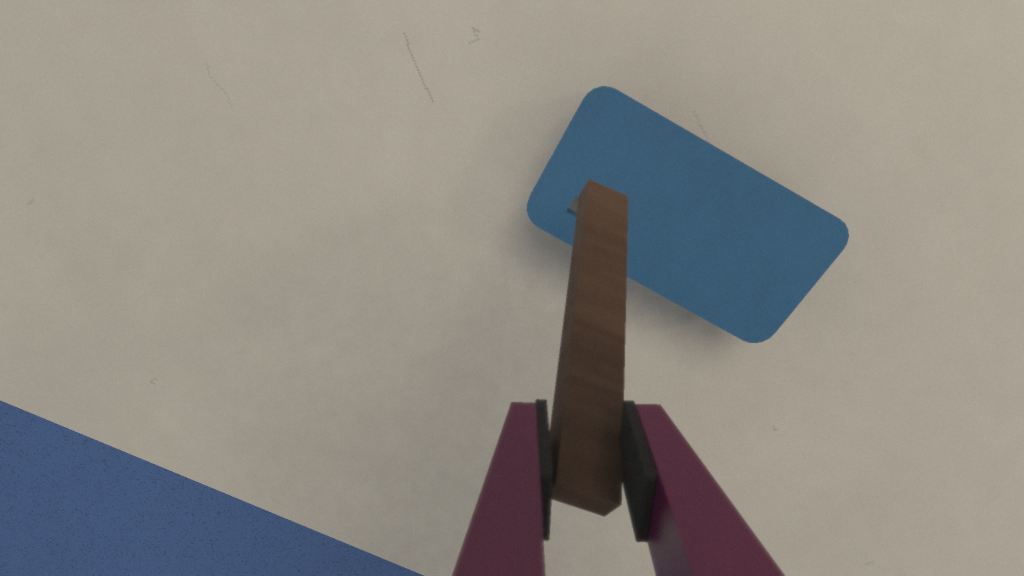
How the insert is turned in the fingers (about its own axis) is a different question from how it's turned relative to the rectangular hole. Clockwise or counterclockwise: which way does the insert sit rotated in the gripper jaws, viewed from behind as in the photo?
Clockwise
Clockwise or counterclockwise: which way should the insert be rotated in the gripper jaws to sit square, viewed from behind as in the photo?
Counterclockwise
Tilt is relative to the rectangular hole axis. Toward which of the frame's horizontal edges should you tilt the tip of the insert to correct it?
Toward the bottom edge
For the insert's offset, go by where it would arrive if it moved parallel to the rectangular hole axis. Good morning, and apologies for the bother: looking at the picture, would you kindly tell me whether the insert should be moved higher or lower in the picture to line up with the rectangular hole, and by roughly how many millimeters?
Lower, by 10.7 mm
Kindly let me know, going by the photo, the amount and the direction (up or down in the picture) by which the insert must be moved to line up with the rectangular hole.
Down, 10.7 mm
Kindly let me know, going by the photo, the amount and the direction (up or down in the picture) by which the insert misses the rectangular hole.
Up, 10.7 mm
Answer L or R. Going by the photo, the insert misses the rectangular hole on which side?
R
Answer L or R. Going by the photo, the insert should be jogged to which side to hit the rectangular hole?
L
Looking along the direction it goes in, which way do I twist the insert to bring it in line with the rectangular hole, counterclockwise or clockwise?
Twist it 3° clockwise.
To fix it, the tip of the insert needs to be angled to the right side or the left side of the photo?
It needs to be angled to the left side.
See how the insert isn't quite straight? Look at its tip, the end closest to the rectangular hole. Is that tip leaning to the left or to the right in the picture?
Right
